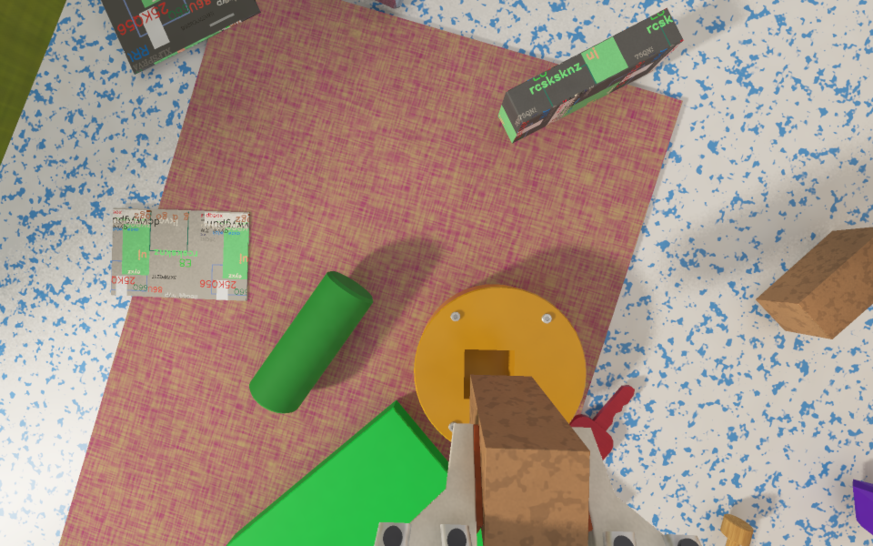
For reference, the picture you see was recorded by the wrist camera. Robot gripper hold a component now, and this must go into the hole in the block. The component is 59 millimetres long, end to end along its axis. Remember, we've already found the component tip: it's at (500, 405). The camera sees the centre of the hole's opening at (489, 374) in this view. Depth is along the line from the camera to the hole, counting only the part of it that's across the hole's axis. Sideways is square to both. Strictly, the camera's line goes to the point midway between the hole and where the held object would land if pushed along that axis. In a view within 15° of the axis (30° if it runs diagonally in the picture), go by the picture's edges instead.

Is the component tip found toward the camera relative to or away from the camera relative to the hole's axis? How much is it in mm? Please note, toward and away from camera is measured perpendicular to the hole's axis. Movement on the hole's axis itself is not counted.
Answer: Away, 0.5 mm
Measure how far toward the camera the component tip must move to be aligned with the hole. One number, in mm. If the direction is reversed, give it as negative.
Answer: 0.5
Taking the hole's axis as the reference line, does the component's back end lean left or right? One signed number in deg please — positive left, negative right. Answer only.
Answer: 0
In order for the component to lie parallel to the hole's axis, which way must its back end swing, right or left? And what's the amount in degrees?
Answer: 0°
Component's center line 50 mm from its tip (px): (528, 479)
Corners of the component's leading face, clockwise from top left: (470, 374), (531, 376), (530, 437), (469, 435)
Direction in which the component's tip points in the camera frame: [0.03, -0.01, 1.00]
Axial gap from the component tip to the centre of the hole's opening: 39.5 mm
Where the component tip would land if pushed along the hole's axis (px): (488, 375)
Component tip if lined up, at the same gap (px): (500, 404)
